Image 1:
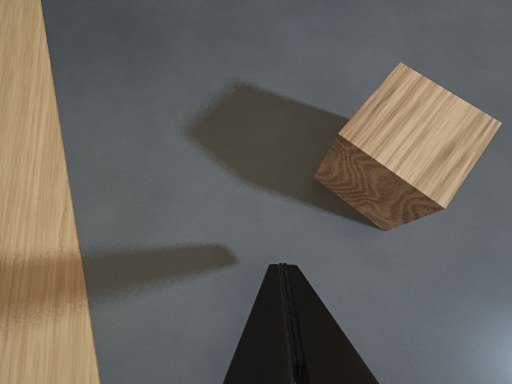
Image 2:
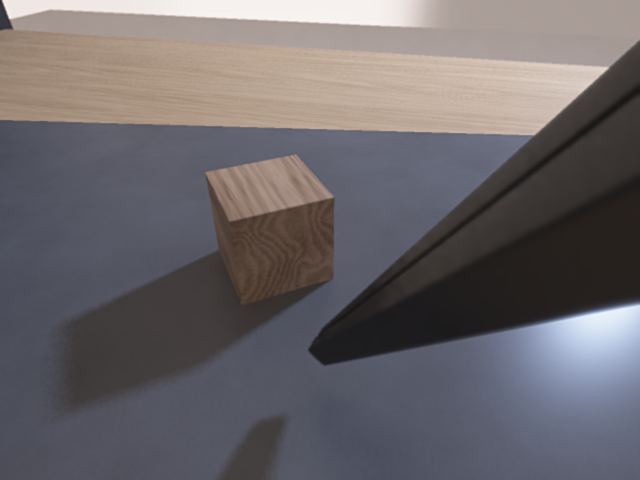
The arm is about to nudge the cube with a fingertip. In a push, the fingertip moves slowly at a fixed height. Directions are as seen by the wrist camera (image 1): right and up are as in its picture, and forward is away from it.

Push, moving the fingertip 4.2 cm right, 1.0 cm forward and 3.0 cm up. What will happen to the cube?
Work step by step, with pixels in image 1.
The push goes from (282, 270) to (380, 190).
In image 1, it goes mostly right.
The center of mass is at (392, 154). Projected to the push's height, it's at (386, 159).
The push's line passes below the center of mass.
Pushing right, below the center of mass, turns it counterclockwise.
Answer: It slides, and turns counterclockwise by about 15° (seen from above).

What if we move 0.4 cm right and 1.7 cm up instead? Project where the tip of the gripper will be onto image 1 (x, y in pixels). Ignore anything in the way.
(291, 226)

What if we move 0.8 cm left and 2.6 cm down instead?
(262, 340)
